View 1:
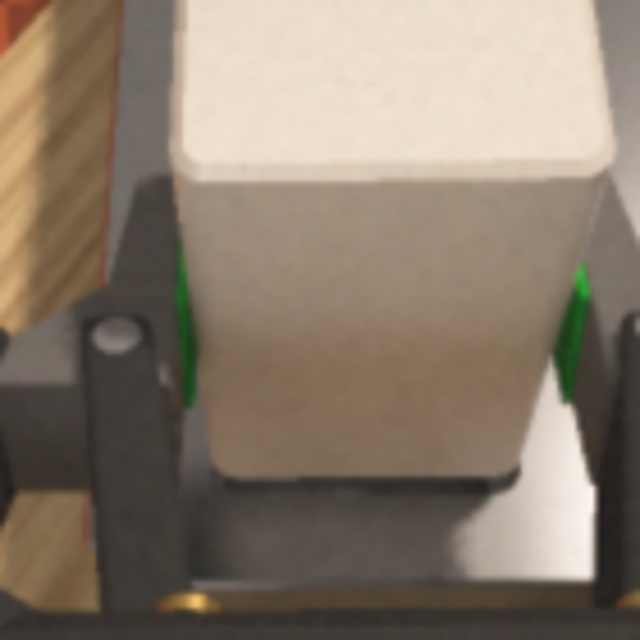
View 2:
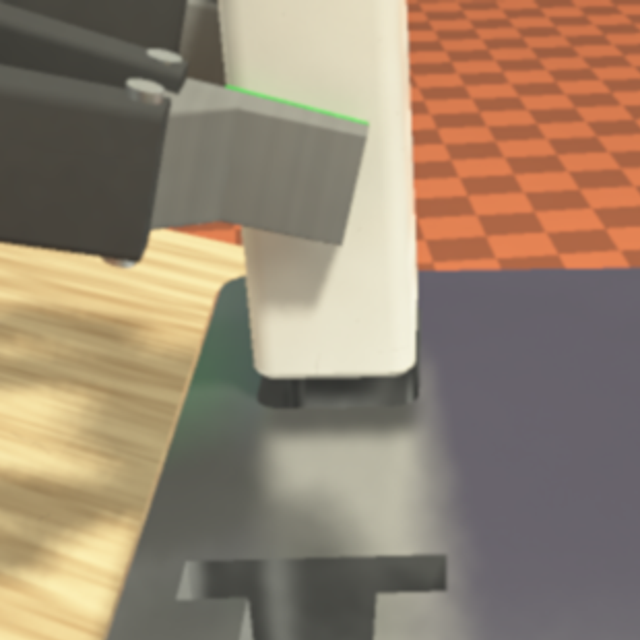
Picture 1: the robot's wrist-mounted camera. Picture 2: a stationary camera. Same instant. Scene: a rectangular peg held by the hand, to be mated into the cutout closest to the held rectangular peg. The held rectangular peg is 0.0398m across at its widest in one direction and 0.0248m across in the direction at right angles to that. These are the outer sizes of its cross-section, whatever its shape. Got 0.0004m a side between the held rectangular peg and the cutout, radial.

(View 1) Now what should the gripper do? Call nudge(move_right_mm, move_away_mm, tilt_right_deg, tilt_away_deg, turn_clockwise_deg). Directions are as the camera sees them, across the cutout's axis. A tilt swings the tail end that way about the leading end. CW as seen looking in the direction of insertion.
nudge(0.3, 0.2, 0, 0, 0)
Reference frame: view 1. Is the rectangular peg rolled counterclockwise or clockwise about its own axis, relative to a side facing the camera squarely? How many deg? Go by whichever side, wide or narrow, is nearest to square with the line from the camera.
counterclockwise, 6°
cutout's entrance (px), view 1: (363, 406)
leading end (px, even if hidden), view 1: (363, 393)
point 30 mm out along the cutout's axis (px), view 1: (372, 295)
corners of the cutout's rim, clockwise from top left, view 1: (214, 325), (507, 322), (524, 494), (211, 497)
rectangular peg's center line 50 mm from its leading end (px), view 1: (379, 179)
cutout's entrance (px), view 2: (344, 352)
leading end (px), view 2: (341, 327)
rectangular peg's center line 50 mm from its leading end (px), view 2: (320, 21)
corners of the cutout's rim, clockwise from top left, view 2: (278, 305), (421, 303), (419, 405), (253, 409)
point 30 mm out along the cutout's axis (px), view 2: (332, 179)
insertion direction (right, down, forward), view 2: [-0.02, 0.86, 0.51]
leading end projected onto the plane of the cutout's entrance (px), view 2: (343, 351)
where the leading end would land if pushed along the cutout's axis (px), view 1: (361, 408)
